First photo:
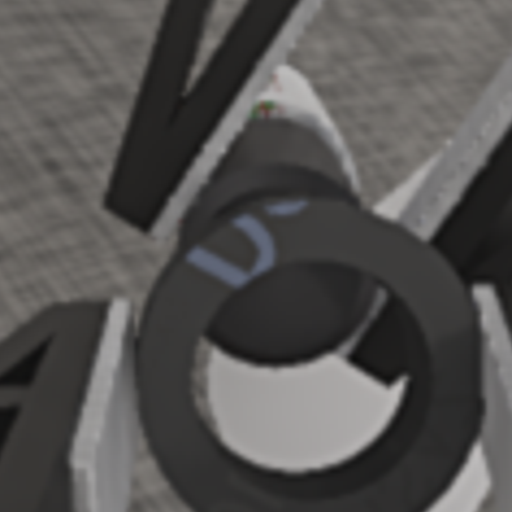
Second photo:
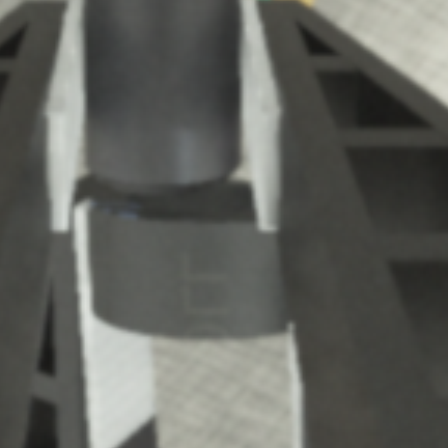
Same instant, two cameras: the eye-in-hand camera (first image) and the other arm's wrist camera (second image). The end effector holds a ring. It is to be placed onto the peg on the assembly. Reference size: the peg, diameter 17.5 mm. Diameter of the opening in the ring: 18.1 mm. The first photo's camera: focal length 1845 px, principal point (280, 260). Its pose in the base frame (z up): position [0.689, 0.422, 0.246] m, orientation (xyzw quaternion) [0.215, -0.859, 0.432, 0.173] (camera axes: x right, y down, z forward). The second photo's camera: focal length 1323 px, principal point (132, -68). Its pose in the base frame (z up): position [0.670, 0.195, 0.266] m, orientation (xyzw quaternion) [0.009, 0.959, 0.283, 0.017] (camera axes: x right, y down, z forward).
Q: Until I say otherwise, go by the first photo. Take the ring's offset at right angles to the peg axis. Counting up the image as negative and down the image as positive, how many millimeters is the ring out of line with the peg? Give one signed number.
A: +7 mm
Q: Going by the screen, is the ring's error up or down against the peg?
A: The error is down on the screen.
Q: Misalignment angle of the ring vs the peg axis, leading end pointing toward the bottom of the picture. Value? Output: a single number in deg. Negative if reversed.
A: 5.4
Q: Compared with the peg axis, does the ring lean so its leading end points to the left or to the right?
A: Left
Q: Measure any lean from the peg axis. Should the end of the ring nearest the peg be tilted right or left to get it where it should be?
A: right
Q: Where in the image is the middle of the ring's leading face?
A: (297, 359)
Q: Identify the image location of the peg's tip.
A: (278, 270)
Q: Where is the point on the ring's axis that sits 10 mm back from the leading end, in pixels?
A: (310, 376)
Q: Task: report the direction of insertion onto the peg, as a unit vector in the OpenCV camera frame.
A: [-0.03, -0.17, 0.99]
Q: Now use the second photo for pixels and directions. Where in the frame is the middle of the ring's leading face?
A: (206, 197)
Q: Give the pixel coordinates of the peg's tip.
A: (163, 176)
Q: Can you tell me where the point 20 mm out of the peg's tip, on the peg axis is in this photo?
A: (164, 351)
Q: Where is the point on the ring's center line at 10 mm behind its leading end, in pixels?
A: (206, 285)
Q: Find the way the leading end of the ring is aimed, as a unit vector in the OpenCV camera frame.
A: [-0.01, -1.00, 0.02]
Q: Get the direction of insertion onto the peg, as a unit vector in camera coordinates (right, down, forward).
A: [-0.01, -1.00, -0.09]
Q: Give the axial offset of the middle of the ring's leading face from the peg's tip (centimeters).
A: 0.4 cm
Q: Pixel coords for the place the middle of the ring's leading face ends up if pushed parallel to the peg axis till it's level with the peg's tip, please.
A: (206, 164)
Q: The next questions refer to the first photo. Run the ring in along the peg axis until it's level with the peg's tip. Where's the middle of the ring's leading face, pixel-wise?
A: (295, 349)
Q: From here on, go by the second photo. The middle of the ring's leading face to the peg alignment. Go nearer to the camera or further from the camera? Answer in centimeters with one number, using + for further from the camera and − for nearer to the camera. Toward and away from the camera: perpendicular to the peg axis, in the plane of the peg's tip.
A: -0.5
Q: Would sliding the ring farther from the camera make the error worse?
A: Yes
